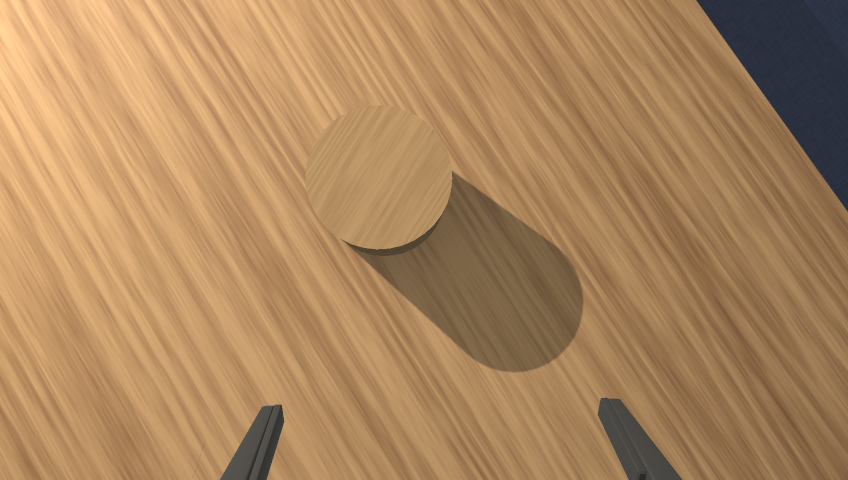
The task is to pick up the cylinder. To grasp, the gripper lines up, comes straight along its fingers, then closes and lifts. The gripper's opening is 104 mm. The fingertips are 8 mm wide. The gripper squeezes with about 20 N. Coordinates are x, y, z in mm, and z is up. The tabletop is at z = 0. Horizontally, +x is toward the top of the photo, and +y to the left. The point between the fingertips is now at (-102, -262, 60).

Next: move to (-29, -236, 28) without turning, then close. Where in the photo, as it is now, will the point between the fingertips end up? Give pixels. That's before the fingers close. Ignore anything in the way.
(373, 207)

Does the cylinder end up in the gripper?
Yes

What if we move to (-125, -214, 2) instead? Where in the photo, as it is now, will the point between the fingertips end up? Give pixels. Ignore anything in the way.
(323, 432)

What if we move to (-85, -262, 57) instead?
(439, 356)

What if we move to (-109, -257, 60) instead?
(427, 430)

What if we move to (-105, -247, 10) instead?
(399, 387)

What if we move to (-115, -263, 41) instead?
(442, 432)

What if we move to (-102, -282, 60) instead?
(502, 408)
